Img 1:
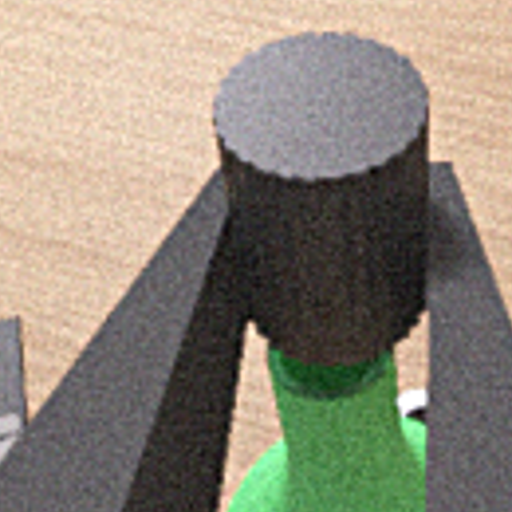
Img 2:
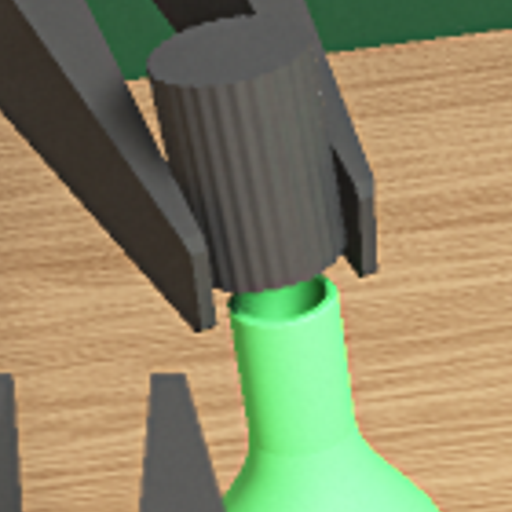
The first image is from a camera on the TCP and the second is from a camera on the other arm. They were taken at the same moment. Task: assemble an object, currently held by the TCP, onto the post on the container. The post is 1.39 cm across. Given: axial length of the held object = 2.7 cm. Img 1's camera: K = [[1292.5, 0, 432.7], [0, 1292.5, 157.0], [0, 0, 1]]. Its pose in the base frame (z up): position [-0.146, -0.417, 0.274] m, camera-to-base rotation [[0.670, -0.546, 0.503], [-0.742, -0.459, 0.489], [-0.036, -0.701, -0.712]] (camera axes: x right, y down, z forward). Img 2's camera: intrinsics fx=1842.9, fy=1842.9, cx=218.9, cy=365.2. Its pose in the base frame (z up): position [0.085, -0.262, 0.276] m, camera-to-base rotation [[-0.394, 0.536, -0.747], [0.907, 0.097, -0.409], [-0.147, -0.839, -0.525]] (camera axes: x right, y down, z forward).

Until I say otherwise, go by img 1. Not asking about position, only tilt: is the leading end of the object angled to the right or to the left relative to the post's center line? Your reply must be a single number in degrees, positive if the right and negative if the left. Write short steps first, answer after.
Leading end at x=337, y=290
20 mm back along its center line: x=325, y=154
If it were straight, that would be at x=317, y=154
The difference has a component of 7.7 px to the right
At about 10.81 px/mm, that's 7.7 / 10.81 = 0.7 mm
Its top leans asin(0.7 / 20) = 2° that way, so its leading end points to the left
Answer: -2

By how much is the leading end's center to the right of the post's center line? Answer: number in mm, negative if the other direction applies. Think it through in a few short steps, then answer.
Leading end at x=337, y=290, post at x=329, y=345
Gap along the axis ≈ 7.5 mm
Pushed straight on, it lands at x=343, y=333
Its miss has a component of 14.9 px to the right
Scale that way ≈ 9.34 px/mm
Offset = 14.9 / 9.34 = 1.6 mm
Answer: 1.6

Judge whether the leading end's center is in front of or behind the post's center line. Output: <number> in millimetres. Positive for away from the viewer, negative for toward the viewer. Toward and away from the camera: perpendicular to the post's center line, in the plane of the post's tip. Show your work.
Img 1: leading end at x=337, y=290, post at x=329, y=345
Img 2: leading end at x=267, y=251, post at x=281, y=296
Let g be the gap along the axis, d the offset away from img 1's camera, and s the offset to the right in img 1
s ≈ 1.6 mm
In img 1 it looks 5.5 mm out along the axis: 0.6 g + 0.8 d - 0.01 s = 5.5
In img 2 it looks 5.6 mm out along the axis: 0.87 g - 0.45 d - 0.22 s = 5.6
Solving: g = 7.5 mm, d = 1.3 mm
Answer: 1.3
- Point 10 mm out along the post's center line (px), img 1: x=320, y=286
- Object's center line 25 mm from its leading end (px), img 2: x=231, y=64
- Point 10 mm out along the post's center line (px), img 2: x=271, y=225
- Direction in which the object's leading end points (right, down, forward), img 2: [0.18, 0.83, 0.53]
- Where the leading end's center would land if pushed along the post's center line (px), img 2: x=275, y=304

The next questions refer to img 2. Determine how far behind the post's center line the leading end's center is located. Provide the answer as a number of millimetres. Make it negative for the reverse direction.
-1.8

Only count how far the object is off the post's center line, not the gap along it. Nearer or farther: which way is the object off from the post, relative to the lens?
Nearer
